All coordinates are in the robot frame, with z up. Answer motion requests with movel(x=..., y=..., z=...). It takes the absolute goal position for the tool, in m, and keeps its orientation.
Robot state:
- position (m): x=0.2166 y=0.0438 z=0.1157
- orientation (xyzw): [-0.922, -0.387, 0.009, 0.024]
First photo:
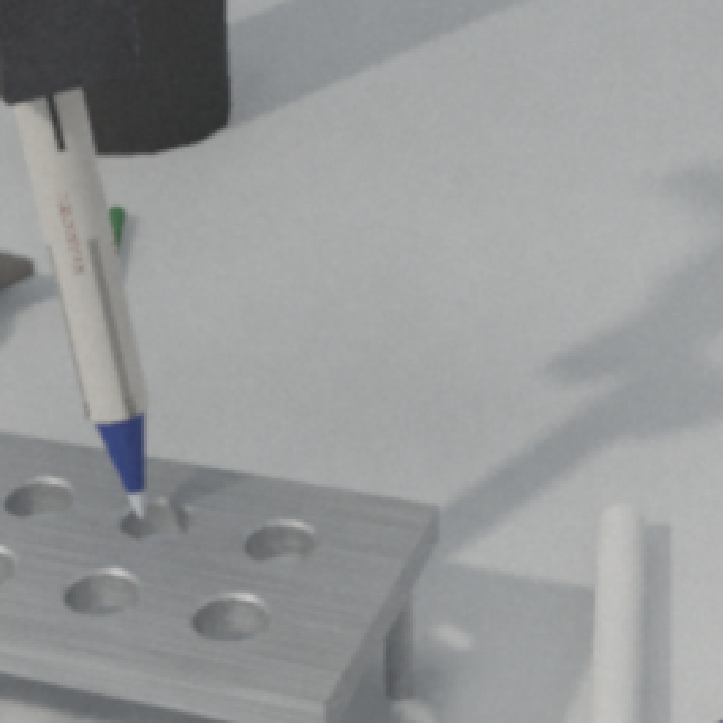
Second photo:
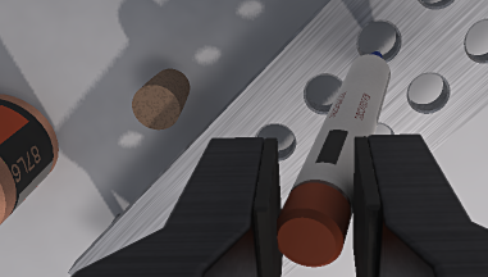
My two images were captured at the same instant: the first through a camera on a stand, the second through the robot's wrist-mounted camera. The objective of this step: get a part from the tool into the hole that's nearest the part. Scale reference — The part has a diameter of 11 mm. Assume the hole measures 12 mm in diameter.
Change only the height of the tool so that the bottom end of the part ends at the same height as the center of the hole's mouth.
movel(x=0.2166, y=0.0438, z=0.1145)
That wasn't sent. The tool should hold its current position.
movel(x=0.2166, y=0.0438, z=0.1157)
